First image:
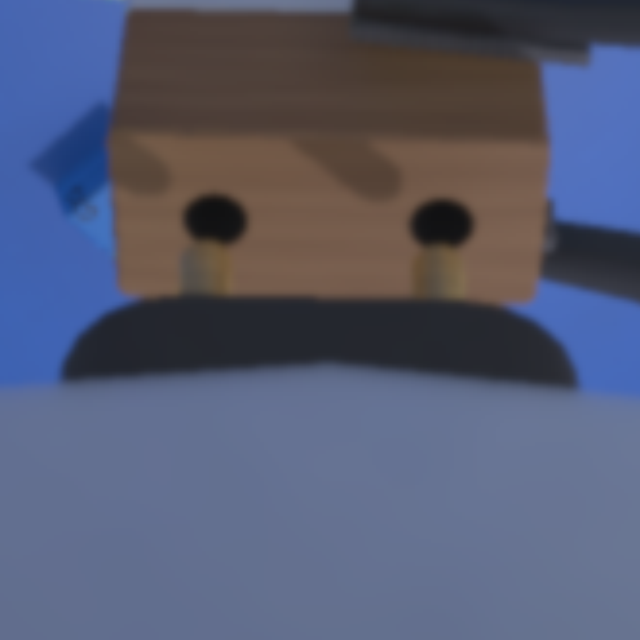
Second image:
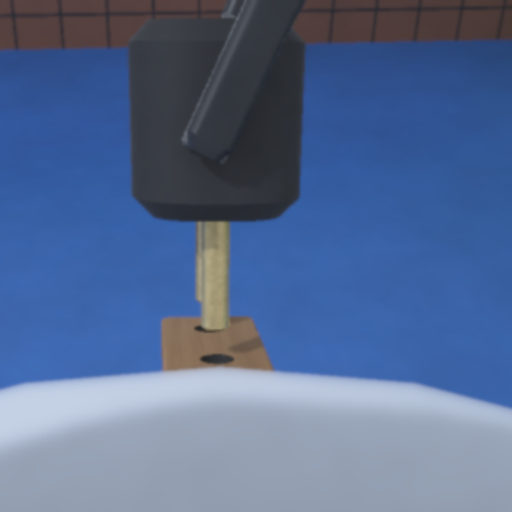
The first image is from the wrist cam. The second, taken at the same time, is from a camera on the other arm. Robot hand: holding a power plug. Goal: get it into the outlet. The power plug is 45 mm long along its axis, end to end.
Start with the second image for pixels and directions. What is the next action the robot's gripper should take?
It's lined up and straight, so guide it straight in.

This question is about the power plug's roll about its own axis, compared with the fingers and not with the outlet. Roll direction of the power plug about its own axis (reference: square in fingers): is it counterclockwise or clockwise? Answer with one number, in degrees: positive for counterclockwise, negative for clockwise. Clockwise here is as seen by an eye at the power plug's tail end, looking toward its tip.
0
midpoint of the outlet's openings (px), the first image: [328, 222]
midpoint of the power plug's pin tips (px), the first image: [322, 261]
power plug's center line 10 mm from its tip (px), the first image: [321, 338]
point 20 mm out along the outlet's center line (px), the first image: [326, 377]
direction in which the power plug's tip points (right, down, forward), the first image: [-0.01, -0.70, 0.71]
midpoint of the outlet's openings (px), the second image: [213, 342]
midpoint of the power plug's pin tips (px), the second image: [211, 314]
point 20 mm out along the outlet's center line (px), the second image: [213, 224]
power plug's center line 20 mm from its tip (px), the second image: [211, 193]
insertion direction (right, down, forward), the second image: [0.00, 0.93, 0.36]
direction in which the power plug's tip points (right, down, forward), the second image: [-0.01, 0.93, 0.36]
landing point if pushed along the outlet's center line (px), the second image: [211, 342]
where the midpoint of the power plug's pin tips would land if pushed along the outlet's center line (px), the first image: [322, 225]
